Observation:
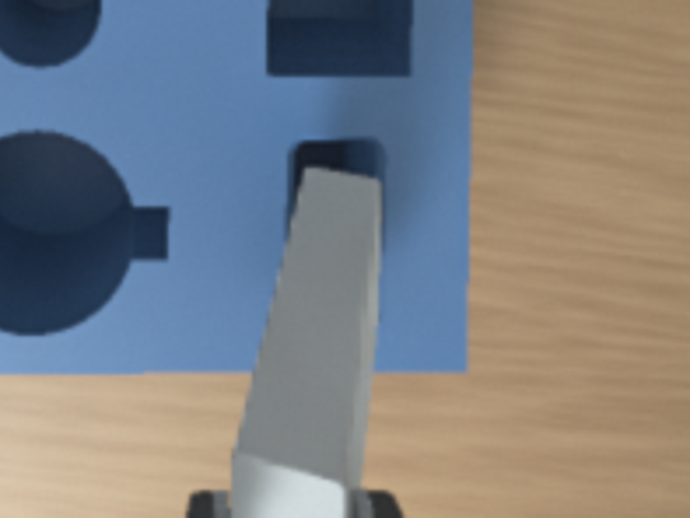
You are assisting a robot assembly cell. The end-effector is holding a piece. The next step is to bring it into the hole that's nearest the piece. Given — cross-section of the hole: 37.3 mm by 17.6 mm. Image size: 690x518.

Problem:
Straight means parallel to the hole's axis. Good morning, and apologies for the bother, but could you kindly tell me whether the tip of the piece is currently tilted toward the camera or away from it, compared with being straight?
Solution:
Toward
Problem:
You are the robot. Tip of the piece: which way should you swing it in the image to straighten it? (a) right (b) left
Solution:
b
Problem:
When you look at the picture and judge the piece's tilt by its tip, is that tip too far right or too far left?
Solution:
The tip is too far right.
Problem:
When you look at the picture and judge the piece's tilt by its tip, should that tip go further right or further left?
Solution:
The tip should go further left.
